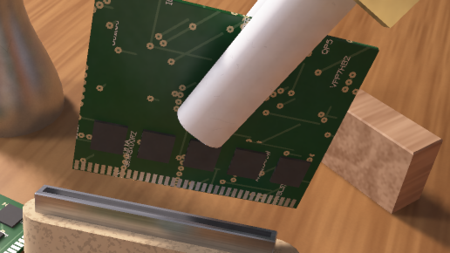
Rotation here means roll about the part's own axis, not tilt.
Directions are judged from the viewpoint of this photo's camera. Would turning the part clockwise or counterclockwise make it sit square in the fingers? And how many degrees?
17° clockwise

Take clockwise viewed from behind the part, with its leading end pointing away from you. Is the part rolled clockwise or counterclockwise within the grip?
Counterclockwise

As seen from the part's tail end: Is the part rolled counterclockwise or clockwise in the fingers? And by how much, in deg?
17° counterclockwise
